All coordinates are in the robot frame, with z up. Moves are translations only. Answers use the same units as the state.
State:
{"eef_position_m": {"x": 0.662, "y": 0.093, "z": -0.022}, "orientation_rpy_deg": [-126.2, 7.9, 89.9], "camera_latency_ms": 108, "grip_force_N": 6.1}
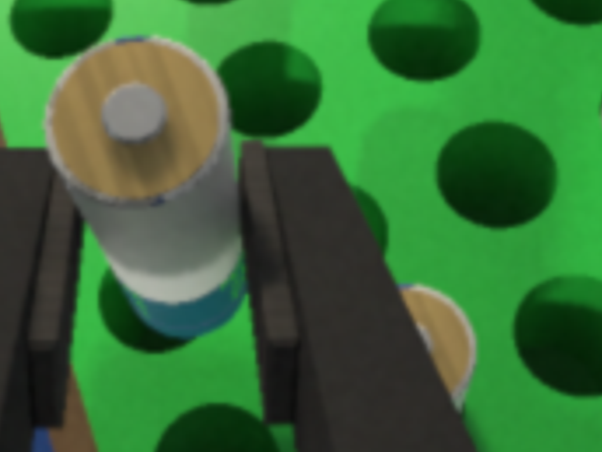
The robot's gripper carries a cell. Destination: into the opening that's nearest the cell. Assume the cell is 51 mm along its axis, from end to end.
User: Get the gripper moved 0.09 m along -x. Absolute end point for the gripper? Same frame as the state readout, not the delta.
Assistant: {"x": 0.572, "y": 0.093, "z": -0.022}
